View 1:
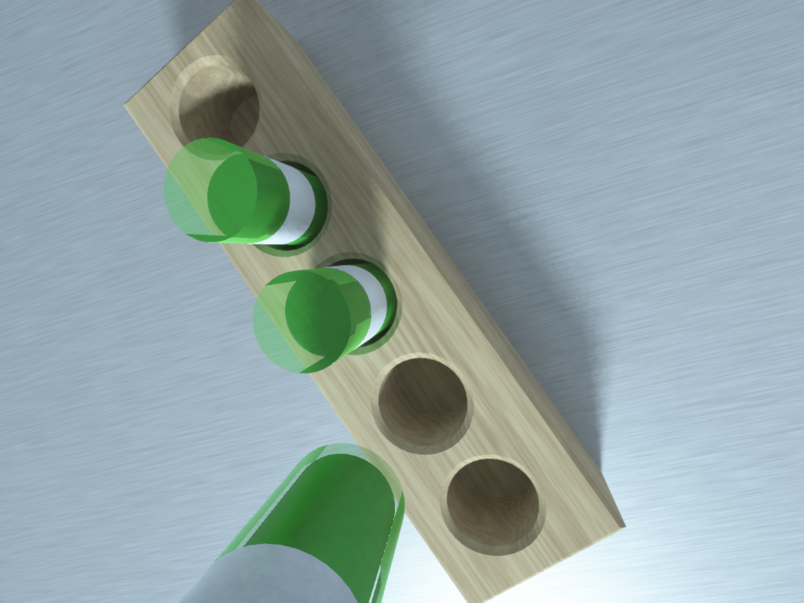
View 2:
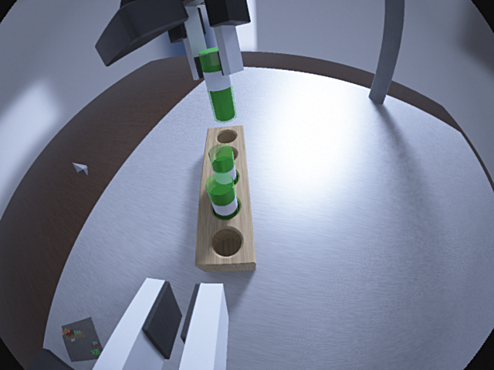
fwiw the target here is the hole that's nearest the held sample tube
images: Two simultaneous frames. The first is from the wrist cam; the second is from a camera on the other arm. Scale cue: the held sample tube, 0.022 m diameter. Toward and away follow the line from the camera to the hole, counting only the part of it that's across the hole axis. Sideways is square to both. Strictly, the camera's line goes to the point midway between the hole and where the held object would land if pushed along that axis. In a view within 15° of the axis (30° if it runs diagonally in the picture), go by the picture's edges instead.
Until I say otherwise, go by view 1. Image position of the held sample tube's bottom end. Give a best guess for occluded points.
(346, 499)

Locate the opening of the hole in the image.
(421, 404)

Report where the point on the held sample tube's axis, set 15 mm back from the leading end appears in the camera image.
(321, 546)

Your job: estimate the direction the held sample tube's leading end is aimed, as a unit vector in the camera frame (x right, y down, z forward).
[0.13, -0.07, 0.99]

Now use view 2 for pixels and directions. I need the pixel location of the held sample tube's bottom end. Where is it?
(225, 117)

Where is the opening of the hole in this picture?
(226, 154)

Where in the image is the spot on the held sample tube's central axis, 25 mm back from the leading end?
(221, 94)

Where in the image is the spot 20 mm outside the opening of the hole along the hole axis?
(223, 141)

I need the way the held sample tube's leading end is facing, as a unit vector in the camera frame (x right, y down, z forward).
[0.11, 0.61, 0.78]

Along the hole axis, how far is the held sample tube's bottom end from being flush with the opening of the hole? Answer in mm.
52 mm

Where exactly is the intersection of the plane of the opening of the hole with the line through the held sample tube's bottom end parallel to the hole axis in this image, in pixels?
(231, 154)

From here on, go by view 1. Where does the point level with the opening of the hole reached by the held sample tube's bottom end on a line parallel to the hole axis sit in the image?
(400, 410)

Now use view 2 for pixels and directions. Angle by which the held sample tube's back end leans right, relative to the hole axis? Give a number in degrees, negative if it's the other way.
-3.0

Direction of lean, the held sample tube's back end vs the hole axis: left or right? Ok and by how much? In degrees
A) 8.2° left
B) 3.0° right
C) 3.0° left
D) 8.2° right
C

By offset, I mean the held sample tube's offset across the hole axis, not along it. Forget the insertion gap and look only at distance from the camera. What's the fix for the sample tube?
Move it away from the camera.

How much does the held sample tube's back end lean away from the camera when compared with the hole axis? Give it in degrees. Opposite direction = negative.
+1.3

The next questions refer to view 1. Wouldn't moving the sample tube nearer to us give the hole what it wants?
Yes

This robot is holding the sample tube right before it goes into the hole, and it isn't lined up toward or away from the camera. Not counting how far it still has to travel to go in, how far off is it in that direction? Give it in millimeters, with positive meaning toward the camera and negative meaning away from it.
-5 mm
